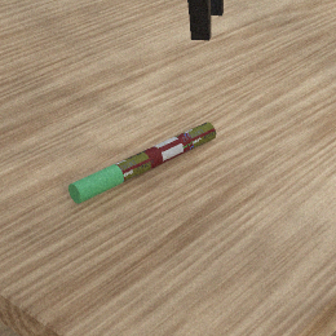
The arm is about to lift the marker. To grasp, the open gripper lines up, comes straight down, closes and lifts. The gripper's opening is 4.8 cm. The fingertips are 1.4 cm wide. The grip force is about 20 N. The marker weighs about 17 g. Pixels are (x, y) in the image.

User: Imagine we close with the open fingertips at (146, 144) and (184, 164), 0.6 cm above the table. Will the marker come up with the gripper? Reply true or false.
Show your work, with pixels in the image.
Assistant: Way in: clear.
The fingers overlap it by 1.0 cm from their tips.
Width at the pads: 1.5 cm
Once gripped, the pads press on it head-on.
Weight: about 17 g
Center of mass: (146, 160), 1.9 cm horizontally from the middle of where it's gripped
The pads can hold that.
Answer: true
